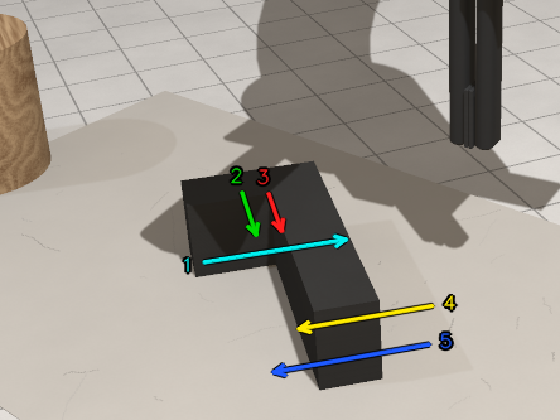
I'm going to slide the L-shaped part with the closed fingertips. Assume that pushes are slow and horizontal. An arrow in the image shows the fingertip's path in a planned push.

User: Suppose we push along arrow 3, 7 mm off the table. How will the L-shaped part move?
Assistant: It slides along with almost no turn.
